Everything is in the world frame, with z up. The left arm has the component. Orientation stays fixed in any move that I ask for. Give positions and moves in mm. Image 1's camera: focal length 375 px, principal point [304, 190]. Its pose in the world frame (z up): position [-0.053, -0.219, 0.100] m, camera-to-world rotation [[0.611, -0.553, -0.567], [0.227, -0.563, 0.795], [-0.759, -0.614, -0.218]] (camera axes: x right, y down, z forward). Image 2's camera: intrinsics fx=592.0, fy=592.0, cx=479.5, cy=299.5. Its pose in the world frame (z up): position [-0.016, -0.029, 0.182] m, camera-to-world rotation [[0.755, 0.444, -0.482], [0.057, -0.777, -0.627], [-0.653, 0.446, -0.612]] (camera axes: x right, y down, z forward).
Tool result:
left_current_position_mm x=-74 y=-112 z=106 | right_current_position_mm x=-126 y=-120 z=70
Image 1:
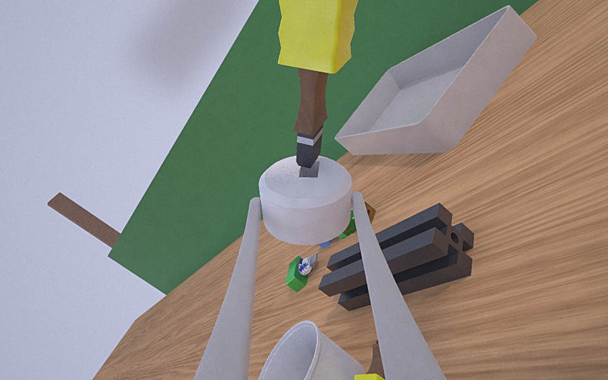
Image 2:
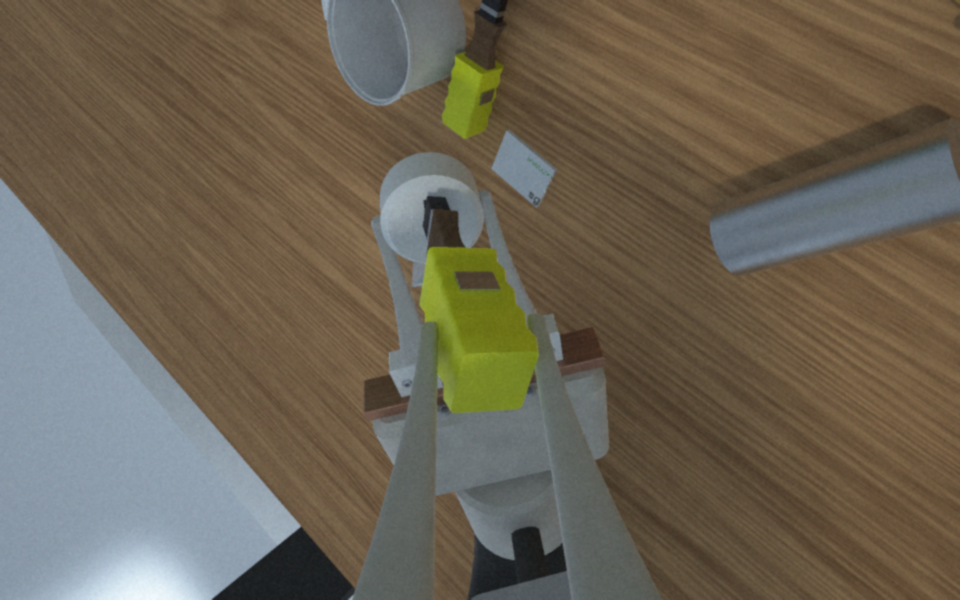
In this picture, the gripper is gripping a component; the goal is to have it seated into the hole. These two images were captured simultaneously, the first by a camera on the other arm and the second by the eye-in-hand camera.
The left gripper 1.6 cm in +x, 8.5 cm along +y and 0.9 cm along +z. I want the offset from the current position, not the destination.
x=16 y=85 z=9

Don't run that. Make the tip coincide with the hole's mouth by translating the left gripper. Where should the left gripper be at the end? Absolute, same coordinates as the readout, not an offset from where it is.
x=-74 y=-115 z=105
